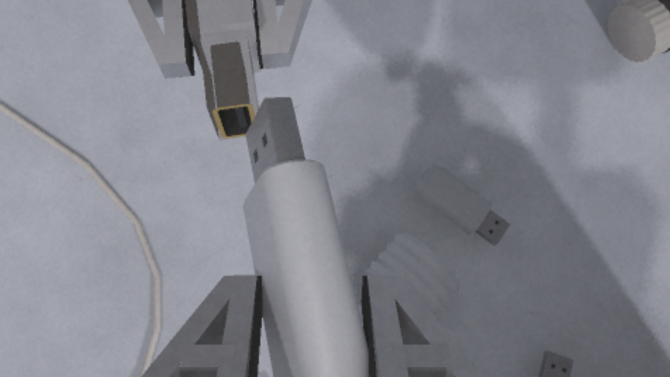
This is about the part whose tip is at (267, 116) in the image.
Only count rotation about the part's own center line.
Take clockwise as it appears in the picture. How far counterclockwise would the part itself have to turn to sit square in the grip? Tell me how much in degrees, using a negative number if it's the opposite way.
19.4
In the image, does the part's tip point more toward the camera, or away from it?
away
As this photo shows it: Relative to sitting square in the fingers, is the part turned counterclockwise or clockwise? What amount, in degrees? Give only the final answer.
clockwise, 19.4 degrees
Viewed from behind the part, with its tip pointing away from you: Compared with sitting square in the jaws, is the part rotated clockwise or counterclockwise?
clockwise
